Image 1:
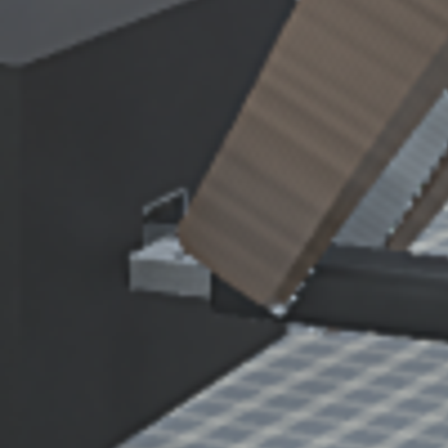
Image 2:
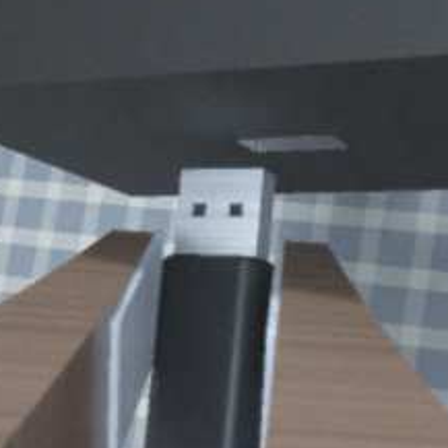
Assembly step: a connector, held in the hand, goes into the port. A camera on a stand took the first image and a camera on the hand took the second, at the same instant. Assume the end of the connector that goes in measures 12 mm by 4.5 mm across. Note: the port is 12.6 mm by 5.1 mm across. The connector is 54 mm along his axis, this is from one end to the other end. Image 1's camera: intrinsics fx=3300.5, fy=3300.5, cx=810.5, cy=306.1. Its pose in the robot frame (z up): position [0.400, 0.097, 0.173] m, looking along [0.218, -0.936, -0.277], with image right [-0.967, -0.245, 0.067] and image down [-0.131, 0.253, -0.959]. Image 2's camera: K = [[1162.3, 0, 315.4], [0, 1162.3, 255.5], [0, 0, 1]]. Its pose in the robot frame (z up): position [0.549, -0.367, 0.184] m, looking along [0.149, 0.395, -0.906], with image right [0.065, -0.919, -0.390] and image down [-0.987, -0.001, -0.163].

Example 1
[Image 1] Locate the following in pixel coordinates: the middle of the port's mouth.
(163, 219)

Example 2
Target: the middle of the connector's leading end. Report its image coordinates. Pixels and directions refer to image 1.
(147, 262)

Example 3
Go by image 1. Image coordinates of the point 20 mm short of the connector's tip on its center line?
(287, 280)

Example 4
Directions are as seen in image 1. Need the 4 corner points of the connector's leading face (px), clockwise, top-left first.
(128, 255), (167, 237), (167, 270), (127, 288)

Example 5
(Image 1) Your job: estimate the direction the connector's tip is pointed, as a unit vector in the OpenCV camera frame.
[-0.97, -0.12, 0.23]

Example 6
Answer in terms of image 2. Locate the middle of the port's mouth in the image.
(291, 143)

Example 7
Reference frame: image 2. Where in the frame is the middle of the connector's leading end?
(228, 171)

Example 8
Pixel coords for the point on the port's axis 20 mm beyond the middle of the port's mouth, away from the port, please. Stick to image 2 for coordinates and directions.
(281, 299)

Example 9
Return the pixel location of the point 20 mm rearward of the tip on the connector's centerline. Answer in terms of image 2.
(214, 321)

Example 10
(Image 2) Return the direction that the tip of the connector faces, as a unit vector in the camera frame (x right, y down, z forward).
[0.08, -0.98, 0.16]

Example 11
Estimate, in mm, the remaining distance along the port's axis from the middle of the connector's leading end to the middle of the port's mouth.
2.6 mm

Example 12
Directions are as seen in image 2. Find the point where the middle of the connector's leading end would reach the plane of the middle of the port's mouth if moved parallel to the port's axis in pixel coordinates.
(230, 152)

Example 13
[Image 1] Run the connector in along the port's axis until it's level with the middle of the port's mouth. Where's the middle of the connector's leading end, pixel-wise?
(129, 260)

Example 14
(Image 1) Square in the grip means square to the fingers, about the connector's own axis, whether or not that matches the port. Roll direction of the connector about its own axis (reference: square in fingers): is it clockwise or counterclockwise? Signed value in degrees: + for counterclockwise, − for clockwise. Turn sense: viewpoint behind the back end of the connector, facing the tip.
22

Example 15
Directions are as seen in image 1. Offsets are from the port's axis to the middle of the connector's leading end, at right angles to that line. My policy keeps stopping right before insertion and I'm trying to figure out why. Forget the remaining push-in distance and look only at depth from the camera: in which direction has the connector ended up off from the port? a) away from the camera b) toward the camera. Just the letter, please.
b

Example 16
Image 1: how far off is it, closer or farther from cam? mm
closer, 9.1 mm

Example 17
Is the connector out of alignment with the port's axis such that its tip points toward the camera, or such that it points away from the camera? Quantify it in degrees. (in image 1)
Away, 1°

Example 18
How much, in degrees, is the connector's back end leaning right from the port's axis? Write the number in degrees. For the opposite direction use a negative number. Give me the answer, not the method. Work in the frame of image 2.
-1

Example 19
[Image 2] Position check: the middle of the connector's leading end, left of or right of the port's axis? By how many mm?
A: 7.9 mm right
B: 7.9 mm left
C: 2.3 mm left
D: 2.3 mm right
B
